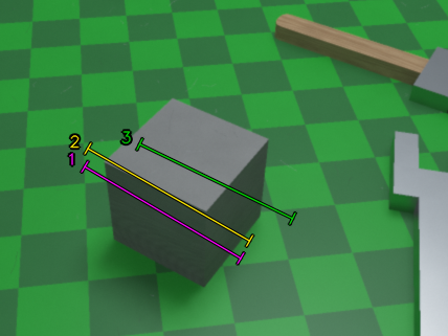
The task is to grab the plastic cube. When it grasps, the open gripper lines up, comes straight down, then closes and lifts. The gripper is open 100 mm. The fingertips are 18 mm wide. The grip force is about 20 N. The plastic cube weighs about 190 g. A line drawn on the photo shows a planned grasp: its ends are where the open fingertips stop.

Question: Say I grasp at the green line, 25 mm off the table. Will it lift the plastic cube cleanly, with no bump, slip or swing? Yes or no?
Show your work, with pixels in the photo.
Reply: Open fingertips: [139, 144] and [292, 218]
Way in: clear.
The fingers overlap it by 34 mm from their tips.
Width at the pads: 58 mm
Once gripped, the pads press on it head-on.
Weight: about 190 g
Center of mass: [188, 191], 18 mm horizontally from the middle of where it's gripped
The pads can hold that.
Answer: Yes
